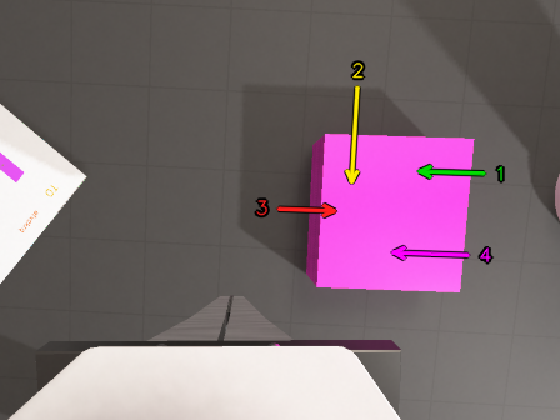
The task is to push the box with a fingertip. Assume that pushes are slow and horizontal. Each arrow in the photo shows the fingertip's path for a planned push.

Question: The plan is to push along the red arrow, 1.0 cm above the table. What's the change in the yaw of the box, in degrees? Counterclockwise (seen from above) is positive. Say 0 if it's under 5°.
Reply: 0
